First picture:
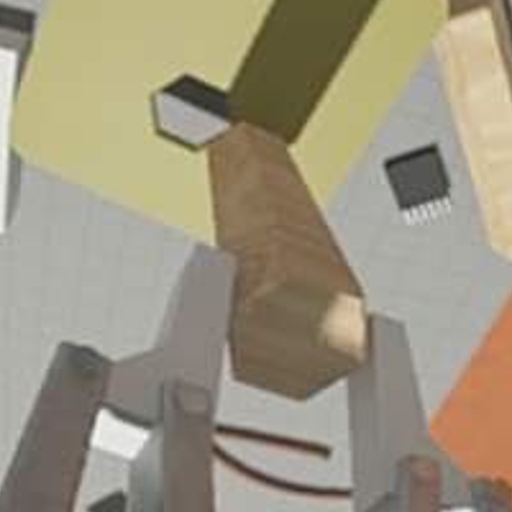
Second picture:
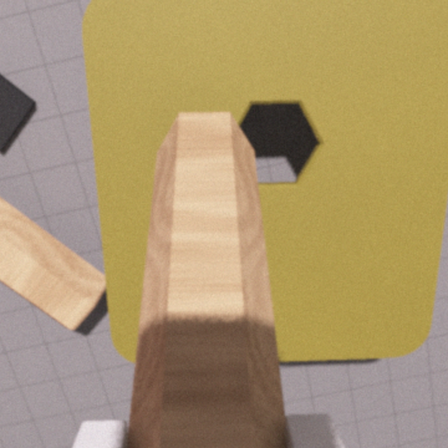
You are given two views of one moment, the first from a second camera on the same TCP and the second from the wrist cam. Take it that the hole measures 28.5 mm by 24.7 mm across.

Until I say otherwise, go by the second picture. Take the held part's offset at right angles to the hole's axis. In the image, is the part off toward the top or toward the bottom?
Top
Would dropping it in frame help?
Yes
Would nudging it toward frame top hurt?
Yes
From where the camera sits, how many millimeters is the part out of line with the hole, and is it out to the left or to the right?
21 mm, to the left
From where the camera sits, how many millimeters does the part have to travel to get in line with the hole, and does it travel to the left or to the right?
21 mm, to the right
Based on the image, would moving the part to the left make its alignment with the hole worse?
Yes
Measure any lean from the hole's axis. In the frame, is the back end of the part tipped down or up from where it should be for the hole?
down
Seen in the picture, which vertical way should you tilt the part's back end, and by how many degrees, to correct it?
Up, 18°
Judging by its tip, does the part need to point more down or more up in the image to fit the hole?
down
